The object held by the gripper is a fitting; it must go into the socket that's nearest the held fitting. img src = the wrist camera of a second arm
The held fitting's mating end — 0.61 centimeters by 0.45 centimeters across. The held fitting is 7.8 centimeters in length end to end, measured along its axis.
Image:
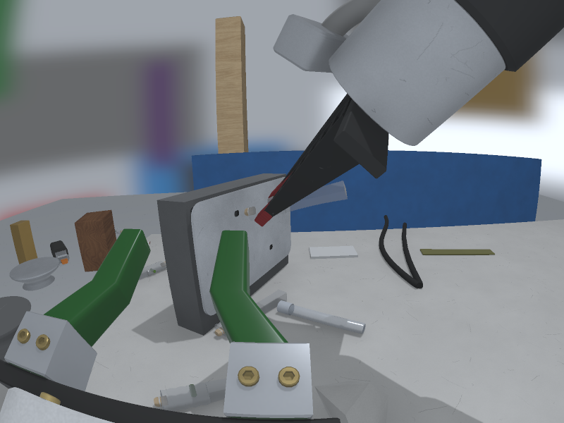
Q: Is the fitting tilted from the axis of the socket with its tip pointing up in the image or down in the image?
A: Down
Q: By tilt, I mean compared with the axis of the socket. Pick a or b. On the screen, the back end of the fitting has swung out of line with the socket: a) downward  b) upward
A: b
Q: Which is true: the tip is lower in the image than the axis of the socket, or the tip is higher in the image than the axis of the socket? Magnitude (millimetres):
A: 1.4 mm higher
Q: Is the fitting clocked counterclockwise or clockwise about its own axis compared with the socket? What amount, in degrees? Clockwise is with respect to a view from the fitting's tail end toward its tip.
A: Hard to tell from this view: probably between 18 deg counterclockwise and 73 deg counterclockwise. A closer look or another angle would help.
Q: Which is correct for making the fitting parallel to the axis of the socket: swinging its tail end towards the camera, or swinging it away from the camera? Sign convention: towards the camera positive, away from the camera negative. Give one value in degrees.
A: 6
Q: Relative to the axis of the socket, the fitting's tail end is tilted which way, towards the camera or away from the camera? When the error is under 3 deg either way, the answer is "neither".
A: Away
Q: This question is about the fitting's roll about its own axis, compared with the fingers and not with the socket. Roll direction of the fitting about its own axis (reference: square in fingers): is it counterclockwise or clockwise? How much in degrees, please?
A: Unclear from this view: somewhere between 8 deg counterclockwise and 62 deg counterclockwise. I'd look again from closer, or from another side.
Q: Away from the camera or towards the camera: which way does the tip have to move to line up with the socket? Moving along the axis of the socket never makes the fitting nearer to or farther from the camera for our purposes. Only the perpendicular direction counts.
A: Away
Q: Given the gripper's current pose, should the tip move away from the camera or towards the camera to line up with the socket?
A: Away
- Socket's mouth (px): (236, 213)
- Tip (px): (245, 212)
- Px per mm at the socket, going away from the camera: 0.7
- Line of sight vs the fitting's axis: 65 deg
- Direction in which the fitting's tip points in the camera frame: [-0.93, 0.20, 0.31]
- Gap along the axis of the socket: 10.4 mm
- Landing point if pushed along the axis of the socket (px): (234, 211)
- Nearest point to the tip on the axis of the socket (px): (247, 214)
